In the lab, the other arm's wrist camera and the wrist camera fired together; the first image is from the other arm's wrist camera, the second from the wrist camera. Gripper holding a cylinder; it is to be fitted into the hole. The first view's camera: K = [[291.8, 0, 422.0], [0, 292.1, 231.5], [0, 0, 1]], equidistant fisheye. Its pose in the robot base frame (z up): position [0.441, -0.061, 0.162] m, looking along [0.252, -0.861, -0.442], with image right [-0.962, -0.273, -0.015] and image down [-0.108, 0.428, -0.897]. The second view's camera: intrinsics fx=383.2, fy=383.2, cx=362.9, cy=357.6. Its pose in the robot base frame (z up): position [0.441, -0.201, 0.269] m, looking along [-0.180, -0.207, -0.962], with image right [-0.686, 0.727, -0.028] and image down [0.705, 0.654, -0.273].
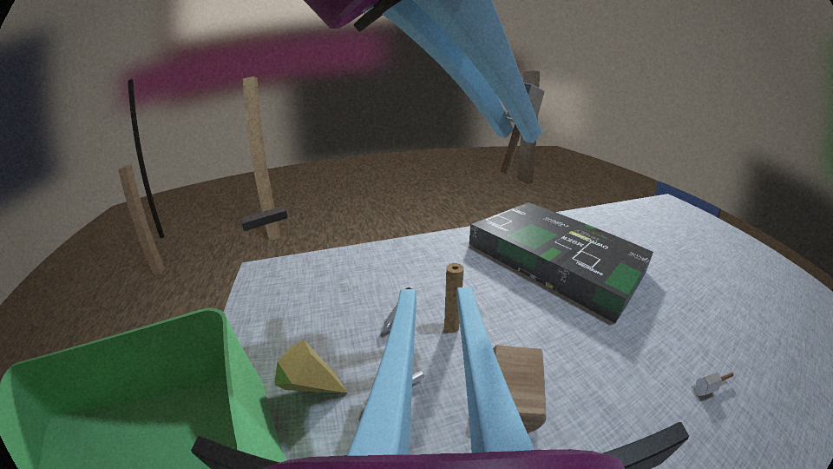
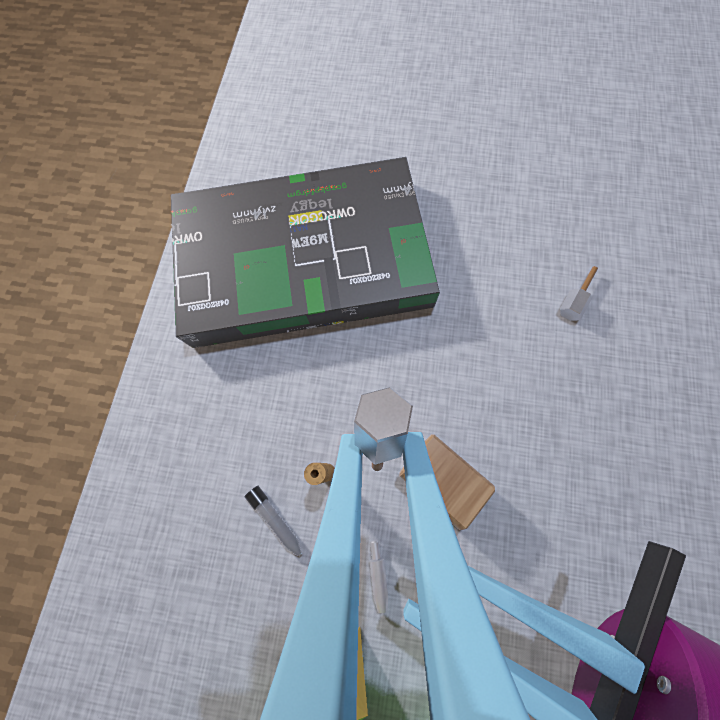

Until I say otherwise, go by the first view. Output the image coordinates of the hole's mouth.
(455, 267)
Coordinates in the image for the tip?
(503, 173)
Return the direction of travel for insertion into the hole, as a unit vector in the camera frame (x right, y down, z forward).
[0.02, 0.90, 0.44]
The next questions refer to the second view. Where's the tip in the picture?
(377, 465)
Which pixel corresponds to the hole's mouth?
(314, 473)
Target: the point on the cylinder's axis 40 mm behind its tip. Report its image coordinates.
(383, 419)
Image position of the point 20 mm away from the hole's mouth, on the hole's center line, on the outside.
(308, 474)
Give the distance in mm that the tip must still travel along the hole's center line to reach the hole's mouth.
71.3 mm
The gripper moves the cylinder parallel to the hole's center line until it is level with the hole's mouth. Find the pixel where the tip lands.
(376, 465)
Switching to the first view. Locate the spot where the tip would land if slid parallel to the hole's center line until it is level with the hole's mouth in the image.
(490, 292)
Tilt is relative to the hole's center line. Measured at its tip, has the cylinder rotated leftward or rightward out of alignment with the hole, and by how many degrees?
Leftward, 15°
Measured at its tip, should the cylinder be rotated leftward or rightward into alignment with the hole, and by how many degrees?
Rightward, 15°
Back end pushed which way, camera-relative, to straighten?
Toward the camera.
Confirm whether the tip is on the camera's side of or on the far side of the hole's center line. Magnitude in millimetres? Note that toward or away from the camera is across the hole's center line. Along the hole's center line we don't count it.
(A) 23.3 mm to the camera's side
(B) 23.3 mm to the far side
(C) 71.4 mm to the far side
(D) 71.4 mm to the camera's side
A
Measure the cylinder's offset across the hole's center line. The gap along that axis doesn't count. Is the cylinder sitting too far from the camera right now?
No
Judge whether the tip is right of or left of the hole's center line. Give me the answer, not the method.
Right
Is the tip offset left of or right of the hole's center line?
Right
